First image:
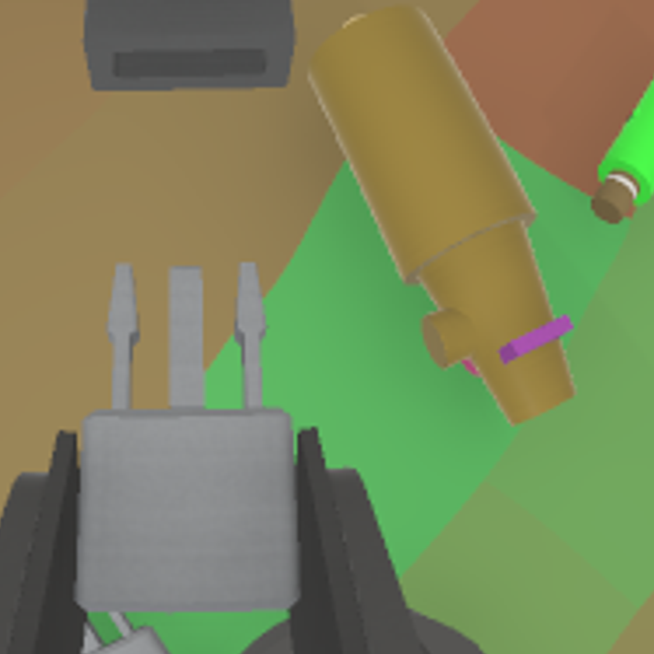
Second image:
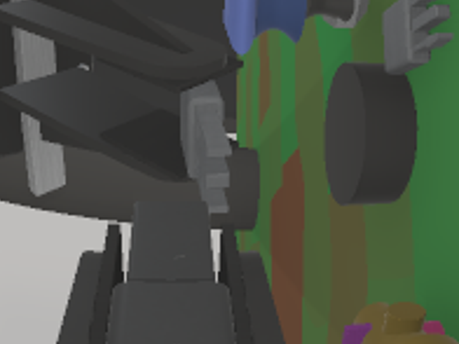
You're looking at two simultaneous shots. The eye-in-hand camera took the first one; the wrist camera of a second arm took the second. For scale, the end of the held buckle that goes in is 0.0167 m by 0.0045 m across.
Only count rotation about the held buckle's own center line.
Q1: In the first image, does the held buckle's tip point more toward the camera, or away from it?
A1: Away

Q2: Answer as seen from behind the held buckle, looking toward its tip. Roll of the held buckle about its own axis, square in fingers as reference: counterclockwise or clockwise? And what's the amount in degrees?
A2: 0°
